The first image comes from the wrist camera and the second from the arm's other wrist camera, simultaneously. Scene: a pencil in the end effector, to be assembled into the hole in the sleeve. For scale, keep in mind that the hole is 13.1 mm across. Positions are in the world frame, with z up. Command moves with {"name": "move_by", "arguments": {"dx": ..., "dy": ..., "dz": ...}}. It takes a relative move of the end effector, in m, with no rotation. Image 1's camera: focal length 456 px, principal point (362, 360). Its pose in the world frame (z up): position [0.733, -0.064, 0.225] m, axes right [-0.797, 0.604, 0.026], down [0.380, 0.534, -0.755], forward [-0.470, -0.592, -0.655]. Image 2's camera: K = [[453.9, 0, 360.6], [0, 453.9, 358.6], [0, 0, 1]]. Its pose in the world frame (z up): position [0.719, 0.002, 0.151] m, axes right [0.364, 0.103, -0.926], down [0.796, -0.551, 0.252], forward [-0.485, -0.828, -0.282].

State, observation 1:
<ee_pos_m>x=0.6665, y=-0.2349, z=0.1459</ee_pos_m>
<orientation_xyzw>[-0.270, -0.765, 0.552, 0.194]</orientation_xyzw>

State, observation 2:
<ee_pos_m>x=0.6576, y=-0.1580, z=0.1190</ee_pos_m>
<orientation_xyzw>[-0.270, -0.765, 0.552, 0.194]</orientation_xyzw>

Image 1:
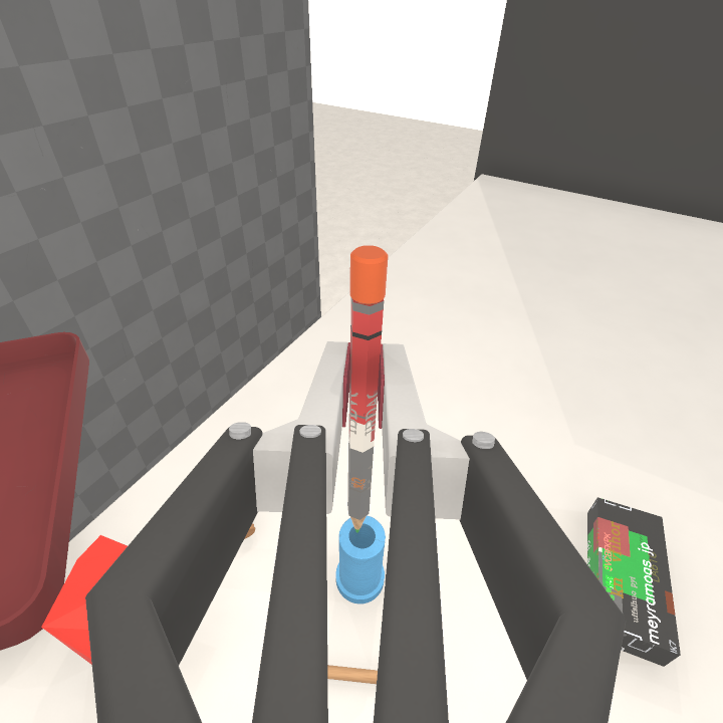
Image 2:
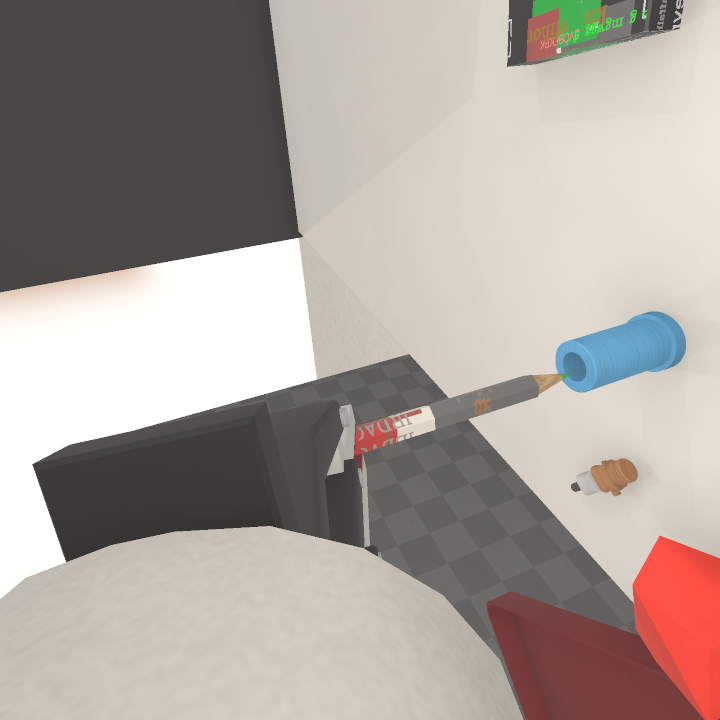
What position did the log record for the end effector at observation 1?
x=0.6665, y=-0.2349, z=0.1459
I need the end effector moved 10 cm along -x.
{"name": "move_by", "arguments": {"dx": -0.1000, "dy": 0.0000, "dz": 0.0000}}
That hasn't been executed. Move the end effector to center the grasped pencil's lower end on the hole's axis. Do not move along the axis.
{"name": "move_by", "arguments": {"dx": -0.0018, "dy": 0.0017, "dz": 0.0000}}
